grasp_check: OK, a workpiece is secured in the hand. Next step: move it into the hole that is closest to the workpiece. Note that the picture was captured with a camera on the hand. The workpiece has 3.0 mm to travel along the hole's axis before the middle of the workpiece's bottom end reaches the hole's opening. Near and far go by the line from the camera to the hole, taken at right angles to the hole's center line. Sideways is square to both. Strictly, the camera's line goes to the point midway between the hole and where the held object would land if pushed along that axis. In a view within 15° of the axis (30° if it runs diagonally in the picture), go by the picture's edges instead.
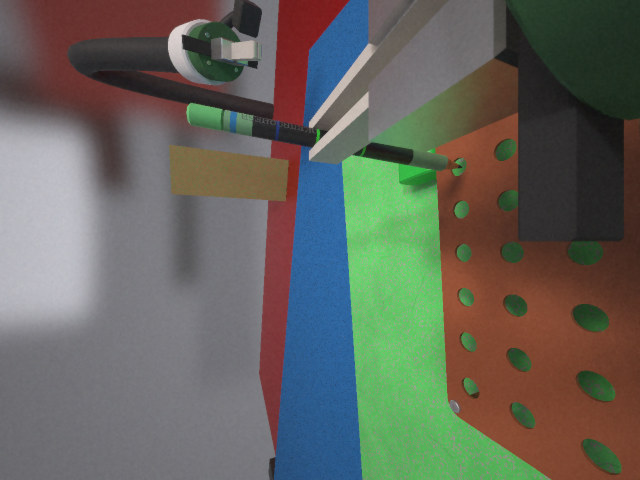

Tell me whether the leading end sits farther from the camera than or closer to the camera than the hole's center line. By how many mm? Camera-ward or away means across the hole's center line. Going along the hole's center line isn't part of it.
4.7 mm closer

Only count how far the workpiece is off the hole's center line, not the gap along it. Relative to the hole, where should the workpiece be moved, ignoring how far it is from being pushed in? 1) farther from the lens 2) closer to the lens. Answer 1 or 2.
1

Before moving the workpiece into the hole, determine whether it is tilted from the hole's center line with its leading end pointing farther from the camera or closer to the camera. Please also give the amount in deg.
8 degrees closer

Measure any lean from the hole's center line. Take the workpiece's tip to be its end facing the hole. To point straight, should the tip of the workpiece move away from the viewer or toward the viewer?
away

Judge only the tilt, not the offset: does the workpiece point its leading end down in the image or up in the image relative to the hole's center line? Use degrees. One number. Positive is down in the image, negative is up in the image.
1

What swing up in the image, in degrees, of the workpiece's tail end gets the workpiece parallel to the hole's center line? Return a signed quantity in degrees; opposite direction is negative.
-1

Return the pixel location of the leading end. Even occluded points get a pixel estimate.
[461, 167]

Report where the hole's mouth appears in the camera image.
[458, 166]

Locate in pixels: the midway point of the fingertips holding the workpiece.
[322, 145]

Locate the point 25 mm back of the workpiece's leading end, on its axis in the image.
[421, 159]

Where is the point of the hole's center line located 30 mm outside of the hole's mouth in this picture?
[416, 160]

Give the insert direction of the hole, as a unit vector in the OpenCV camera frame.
[0.92, 0.00, 0.39]

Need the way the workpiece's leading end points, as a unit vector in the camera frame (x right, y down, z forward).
[0.96, 0.08, 0.27]

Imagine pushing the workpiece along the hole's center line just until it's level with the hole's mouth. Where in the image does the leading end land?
[465, 167]

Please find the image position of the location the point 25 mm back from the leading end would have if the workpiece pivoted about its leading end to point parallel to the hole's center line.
[426, 161]
